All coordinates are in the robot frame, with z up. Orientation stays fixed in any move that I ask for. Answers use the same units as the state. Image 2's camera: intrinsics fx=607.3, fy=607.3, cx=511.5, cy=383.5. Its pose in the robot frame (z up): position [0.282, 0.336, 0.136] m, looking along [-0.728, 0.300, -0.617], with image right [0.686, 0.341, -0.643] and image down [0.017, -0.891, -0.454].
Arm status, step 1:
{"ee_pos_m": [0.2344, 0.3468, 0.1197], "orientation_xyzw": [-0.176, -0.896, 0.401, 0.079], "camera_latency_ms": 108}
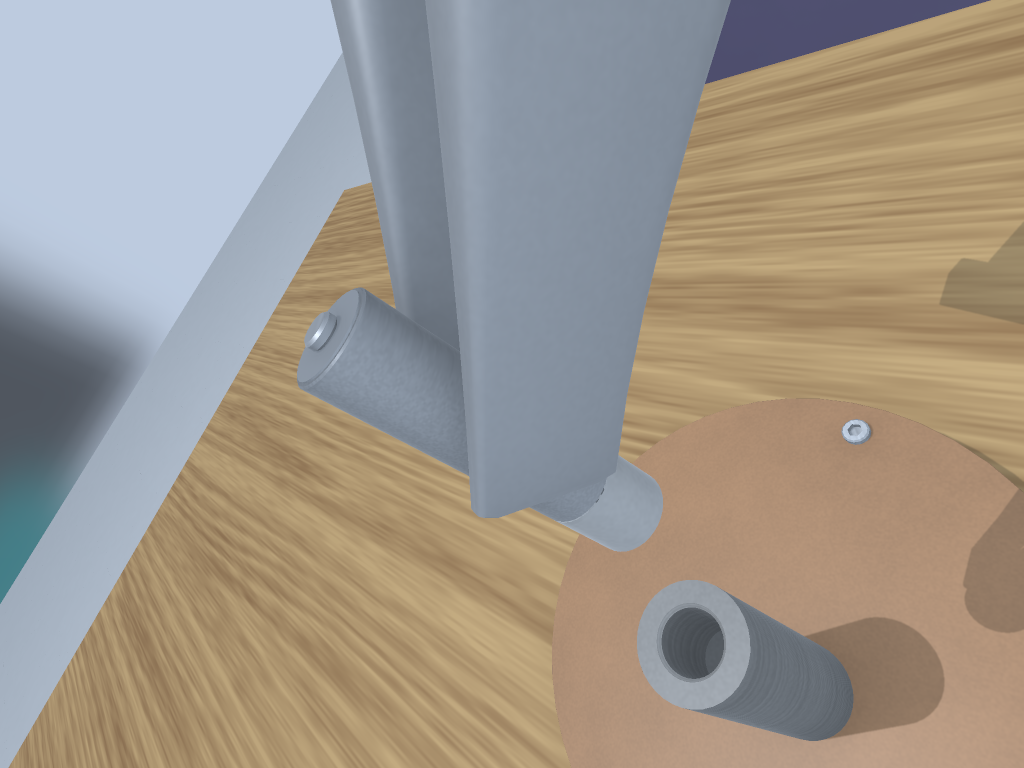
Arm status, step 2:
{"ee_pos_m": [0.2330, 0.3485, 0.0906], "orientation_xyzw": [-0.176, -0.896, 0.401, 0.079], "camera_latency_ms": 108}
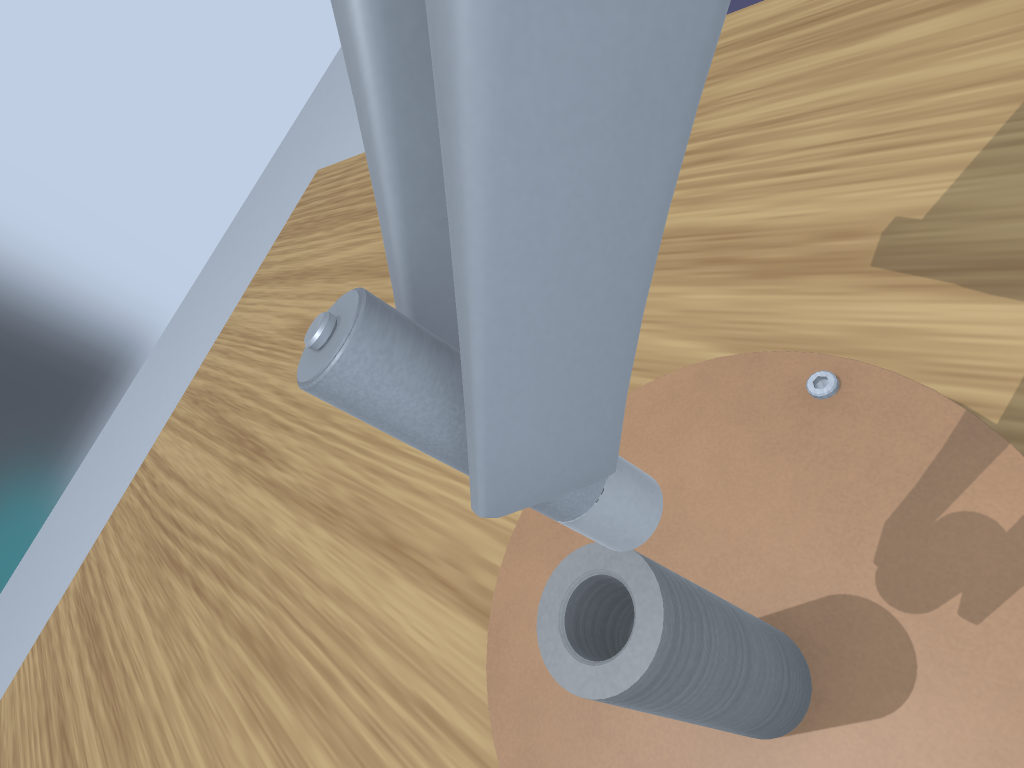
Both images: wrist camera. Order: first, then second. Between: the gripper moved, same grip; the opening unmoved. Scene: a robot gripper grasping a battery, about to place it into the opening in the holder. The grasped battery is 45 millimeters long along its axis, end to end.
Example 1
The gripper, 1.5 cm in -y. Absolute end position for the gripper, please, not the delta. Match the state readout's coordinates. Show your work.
Now at [0.2330, 0.3485, 0.0906]
Move by [0.0000, -0.0150, 0.0000]
x: 0.2330 + 0.0000 = 0.2330
y: 0.3485 - 0.0150 = 0.3335
z: 0.0906 + 0.0000 = 0.0906
Answer: [0.2330, 0.3335, 0.0906]
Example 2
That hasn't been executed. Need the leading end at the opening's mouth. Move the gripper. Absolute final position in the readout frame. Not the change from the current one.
[0.2275, 0.3354, 0.0836]
